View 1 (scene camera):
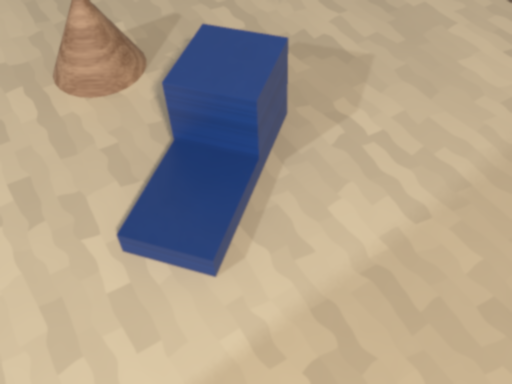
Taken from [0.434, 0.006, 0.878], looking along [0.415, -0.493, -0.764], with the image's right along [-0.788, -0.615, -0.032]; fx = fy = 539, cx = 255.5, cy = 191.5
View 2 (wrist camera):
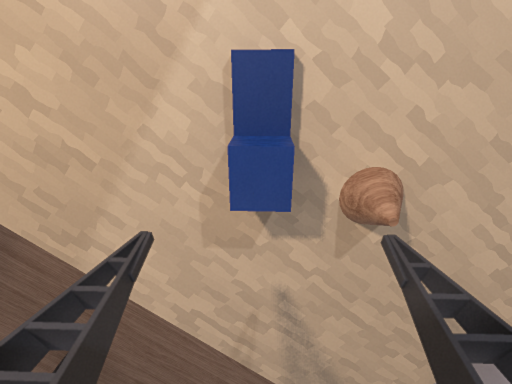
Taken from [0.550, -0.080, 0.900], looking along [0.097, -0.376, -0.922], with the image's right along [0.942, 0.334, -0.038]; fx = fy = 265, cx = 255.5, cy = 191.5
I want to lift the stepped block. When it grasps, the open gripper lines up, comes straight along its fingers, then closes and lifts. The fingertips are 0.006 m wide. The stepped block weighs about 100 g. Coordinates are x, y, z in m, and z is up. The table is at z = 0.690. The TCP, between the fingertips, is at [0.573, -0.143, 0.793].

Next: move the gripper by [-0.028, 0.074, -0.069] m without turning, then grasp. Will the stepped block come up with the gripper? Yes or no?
No

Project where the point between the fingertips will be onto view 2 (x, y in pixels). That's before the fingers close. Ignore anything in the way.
[265, 60]

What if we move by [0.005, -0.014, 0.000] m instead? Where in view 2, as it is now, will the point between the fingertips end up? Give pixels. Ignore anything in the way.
[264, 262]

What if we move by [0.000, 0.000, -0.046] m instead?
[265, 196]

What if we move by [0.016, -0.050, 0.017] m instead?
[261, 347]

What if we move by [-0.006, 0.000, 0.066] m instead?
[242, 380]

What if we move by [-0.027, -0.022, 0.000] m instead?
[198, 255]

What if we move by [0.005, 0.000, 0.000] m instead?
[275, 239]

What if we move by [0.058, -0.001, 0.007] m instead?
[380, 285]
